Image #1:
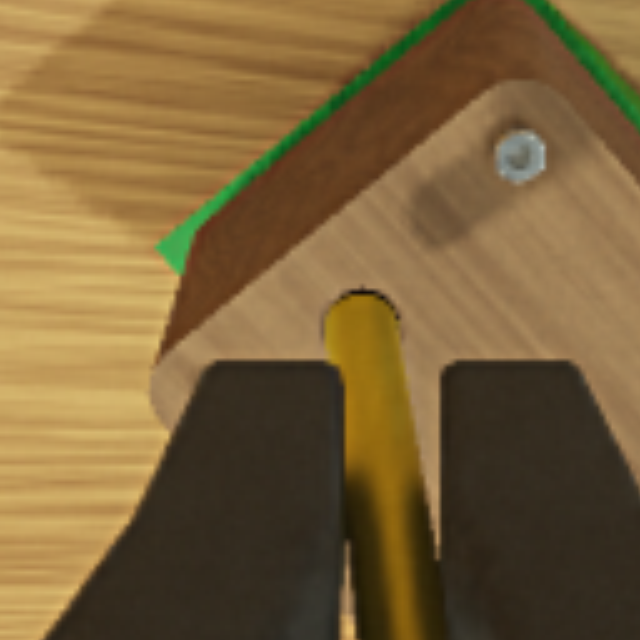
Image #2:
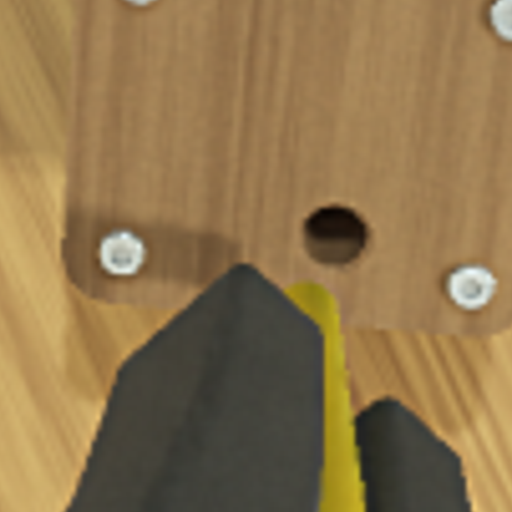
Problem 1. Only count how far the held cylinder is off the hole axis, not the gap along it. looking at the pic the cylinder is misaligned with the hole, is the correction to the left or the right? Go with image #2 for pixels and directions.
to the right
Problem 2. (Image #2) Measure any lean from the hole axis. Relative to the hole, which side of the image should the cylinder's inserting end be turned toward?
Right
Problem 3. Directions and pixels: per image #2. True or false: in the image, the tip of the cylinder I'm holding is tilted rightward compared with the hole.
False
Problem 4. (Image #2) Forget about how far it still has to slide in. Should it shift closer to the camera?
Yes
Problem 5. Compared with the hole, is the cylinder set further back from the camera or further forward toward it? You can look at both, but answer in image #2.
Further back
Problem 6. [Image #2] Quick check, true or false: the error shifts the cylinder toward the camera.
False
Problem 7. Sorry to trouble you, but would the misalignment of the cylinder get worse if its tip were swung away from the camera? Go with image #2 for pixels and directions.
Yes
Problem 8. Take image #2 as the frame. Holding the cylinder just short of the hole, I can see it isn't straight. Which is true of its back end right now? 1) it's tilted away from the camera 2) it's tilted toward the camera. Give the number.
2
